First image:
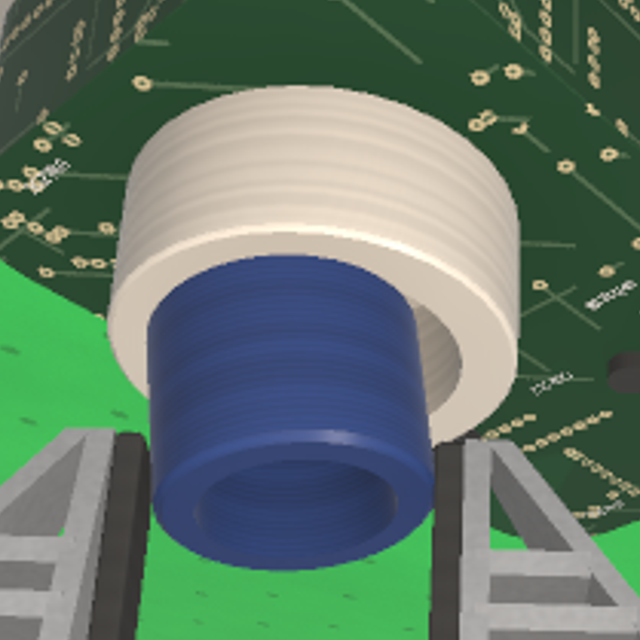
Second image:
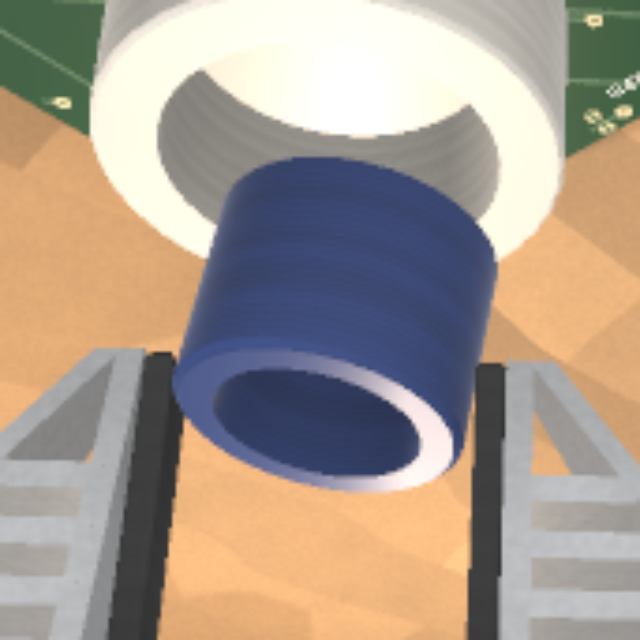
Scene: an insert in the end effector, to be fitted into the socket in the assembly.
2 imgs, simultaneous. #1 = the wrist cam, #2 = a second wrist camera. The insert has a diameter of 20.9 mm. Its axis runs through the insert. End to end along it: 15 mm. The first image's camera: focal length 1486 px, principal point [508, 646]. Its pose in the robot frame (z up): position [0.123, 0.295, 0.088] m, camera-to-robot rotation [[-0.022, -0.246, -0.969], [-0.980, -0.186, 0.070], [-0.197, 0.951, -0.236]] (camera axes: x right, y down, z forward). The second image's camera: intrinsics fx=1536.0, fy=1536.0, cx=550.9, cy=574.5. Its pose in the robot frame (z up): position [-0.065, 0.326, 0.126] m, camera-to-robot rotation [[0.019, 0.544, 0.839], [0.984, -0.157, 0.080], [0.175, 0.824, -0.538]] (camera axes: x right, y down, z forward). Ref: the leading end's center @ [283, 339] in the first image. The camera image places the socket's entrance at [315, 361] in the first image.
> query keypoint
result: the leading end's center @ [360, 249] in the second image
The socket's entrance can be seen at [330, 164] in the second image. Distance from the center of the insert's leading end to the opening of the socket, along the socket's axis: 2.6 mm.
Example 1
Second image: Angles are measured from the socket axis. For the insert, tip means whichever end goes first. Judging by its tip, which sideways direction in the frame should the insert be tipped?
Left
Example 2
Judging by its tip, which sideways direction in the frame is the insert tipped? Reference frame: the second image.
Right
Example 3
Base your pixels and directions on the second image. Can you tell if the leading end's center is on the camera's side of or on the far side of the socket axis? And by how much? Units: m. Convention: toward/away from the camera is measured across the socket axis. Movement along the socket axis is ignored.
Far side, 0.0063 m
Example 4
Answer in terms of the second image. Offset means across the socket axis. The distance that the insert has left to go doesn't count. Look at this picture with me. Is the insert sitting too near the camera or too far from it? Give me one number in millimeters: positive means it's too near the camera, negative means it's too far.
-6.3 mm
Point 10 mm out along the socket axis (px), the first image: [307, 465]
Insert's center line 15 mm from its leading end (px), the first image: [297, 508]
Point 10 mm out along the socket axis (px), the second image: [320, 282]
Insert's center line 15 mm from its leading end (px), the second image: [317, 422]
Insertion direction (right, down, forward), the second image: [0.01, -0.92, 0.40]
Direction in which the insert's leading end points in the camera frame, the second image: [0.15, -0.90, 0.40]
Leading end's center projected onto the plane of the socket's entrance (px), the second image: [362, 221]
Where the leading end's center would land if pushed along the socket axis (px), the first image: [286, 312]
